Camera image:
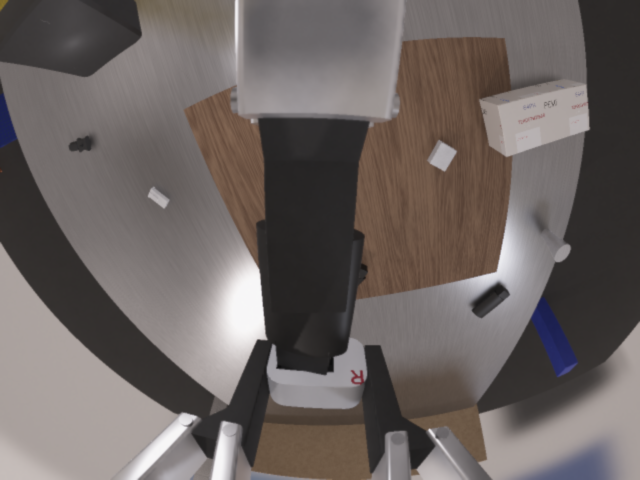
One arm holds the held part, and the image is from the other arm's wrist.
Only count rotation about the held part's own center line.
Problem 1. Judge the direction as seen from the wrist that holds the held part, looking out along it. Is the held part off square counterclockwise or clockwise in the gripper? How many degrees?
Clockwise, 16 deg
